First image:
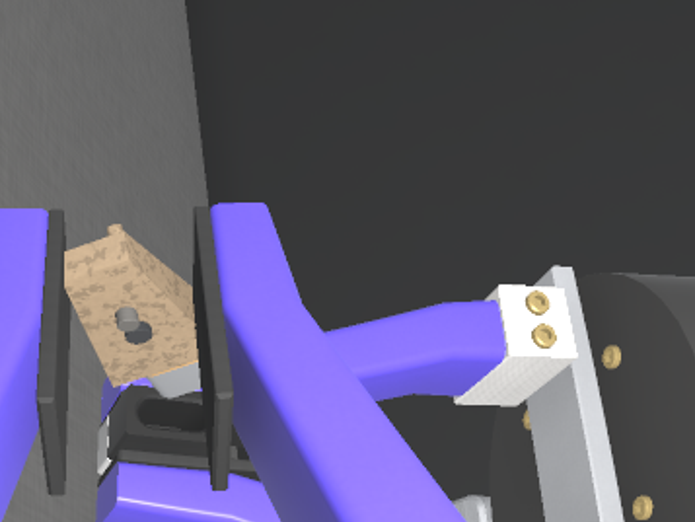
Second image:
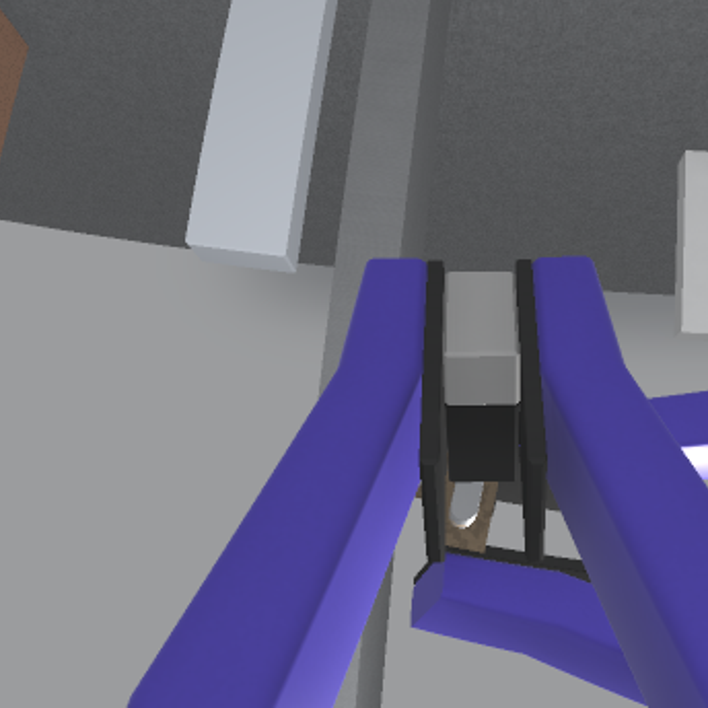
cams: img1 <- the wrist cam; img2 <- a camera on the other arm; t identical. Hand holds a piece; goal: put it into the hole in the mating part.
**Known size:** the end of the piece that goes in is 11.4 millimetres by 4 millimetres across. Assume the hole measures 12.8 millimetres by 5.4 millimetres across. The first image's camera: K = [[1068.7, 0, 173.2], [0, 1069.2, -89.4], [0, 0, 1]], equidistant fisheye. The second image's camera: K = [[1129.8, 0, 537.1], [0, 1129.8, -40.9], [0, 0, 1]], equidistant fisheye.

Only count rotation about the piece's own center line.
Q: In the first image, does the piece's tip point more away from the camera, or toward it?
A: away
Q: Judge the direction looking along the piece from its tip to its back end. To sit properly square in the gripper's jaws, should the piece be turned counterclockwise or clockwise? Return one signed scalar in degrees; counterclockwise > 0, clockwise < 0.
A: 7
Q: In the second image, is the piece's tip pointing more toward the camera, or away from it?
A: toward
